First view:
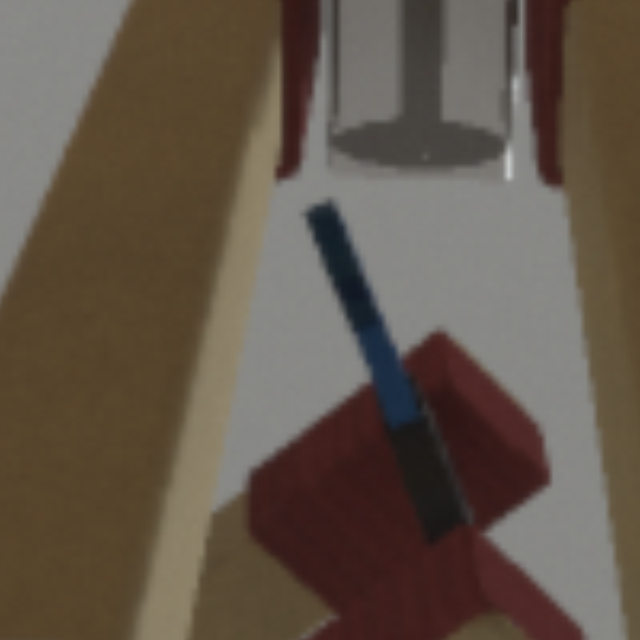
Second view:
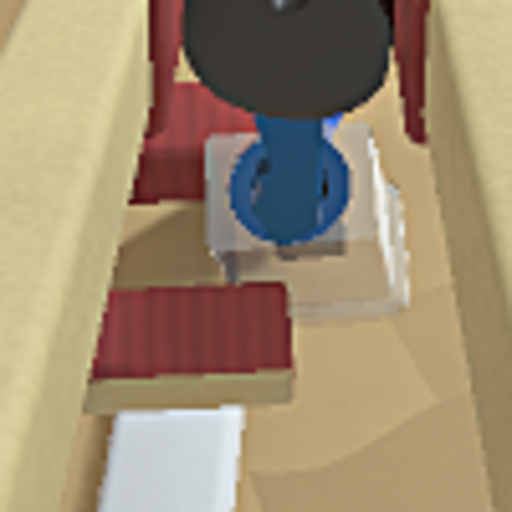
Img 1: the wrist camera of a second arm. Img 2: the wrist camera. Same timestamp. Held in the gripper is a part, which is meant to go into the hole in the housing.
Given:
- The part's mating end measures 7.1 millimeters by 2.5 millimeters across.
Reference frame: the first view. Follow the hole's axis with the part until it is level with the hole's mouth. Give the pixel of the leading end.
(321, 141)

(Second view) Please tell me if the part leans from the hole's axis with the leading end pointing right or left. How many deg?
15 degrees left

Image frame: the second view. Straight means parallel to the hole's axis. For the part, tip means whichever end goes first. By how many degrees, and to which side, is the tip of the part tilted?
15° to the left

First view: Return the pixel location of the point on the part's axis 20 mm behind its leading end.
(406, 417)

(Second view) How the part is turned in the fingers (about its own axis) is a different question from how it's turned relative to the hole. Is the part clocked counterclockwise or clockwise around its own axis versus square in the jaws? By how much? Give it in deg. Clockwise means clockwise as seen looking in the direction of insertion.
6 degrees clockwise

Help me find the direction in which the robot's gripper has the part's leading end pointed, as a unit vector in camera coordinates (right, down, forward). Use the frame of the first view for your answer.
[-0.34, -0.86, -0.38]

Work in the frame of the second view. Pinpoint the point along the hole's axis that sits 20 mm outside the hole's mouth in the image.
(260, 107)

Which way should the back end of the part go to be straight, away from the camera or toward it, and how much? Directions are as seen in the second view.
Toward the camera, 17 degrees.

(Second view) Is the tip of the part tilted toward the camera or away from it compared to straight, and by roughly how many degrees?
Toward the camera, 17°

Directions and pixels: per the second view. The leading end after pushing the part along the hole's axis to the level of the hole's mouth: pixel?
(290, 253)

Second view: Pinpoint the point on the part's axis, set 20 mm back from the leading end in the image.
(286, 91)

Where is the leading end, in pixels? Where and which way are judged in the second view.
(283, 234)

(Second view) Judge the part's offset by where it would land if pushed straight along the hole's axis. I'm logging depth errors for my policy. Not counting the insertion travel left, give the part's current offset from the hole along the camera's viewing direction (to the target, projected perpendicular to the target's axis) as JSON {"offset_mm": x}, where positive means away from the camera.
{"offset_mm": -7.1}

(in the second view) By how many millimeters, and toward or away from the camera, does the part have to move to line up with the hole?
7.1 mm away from the camera.

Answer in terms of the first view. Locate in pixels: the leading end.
(320, 210)

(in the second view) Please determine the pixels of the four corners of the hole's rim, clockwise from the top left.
(252, 176), (325, 168), (327, 196), (254, 203)

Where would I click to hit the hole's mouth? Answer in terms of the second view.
(289, 186)

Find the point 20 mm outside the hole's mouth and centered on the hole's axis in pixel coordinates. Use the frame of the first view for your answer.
(413, 387)

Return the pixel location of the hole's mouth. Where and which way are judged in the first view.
(419, 143)

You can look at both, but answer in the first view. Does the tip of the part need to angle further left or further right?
Further right

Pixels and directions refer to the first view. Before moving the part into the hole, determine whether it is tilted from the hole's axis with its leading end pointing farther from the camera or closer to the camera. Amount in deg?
10 degrees closer

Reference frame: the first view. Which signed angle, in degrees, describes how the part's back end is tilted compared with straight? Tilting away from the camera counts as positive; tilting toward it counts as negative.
+10°
